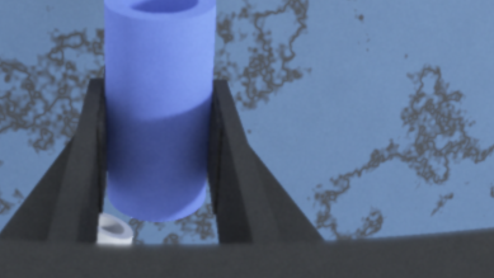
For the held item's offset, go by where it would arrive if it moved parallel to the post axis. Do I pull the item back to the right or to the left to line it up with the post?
left

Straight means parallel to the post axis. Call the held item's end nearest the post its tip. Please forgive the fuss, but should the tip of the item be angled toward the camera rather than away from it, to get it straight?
Yes

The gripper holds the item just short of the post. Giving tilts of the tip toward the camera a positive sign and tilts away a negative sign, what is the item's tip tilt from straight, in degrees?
-17°

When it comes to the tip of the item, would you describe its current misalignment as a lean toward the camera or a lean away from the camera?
Away

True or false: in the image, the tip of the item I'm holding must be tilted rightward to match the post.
False

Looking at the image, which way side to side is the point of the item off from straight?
Right

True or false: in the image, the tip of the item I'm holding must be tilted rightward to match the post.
False
